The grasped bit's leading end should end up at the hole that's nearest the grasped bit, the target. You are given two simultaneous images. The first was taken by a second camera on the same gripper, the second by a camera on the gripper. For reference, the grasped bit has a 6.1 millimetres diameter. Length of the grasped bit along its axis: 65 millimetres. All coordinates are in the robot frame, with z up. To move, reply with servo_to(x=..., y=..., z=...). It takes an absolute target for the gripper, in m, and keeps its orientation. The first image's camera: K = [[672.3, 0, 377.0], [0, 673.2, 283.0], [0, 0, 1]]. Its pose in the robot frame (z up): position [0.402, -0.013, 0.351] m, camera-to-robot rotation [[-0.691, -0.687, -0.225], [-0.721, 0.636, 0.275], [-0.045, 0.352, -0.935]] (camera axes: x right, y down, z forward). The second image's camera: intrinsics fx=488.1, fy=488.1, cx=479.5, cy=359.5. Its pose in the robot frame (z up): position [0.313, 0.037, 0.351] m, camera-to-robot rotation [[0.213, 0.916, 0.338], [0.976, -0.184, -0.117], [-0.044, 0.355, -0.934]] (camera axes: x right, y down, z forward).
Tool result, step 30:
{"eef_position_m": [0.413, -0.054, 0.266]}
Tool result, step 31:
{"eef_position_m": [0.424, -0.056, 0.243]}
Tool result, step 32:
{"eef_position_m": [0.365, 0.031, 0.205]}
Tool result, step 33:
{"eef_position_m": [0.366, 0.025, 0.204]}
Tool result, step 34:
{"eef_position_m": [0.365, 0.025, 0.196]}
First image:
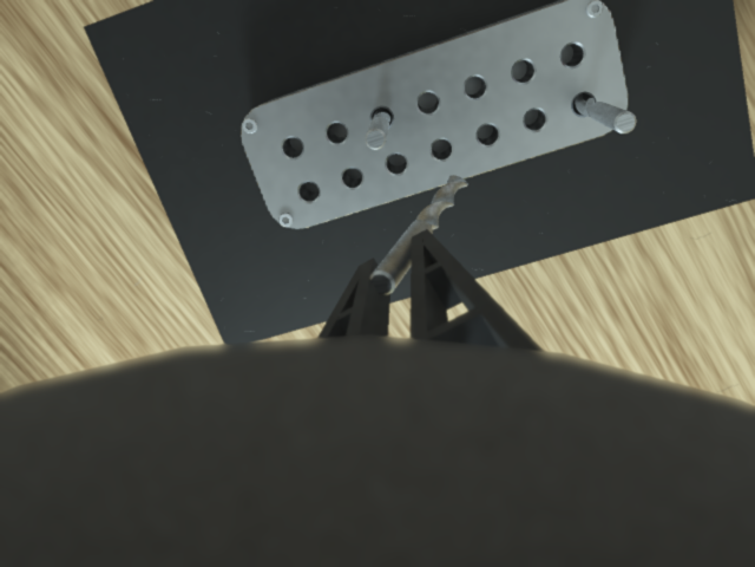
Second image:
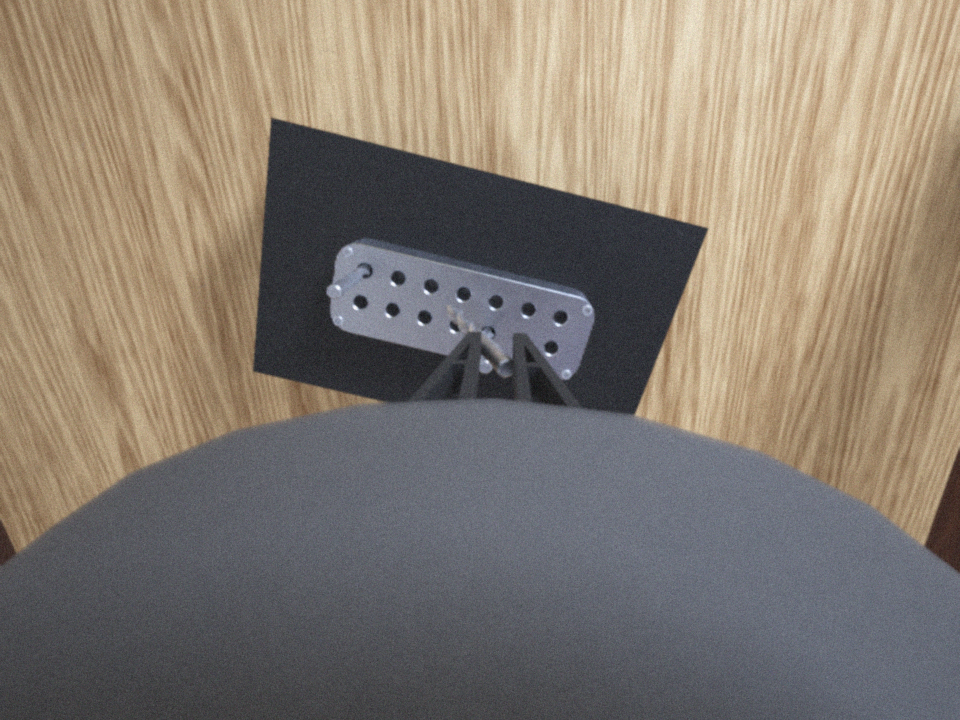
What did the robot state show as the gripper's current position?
[0.365, 0.025, 0.196]
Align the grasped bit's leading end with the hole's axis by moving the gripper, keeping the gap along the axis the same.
servo_to(x=0.369, y=0.026, z=0.196)
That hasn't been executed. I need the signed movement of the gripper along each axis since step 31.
[-0.059, 0.081, -0.047]
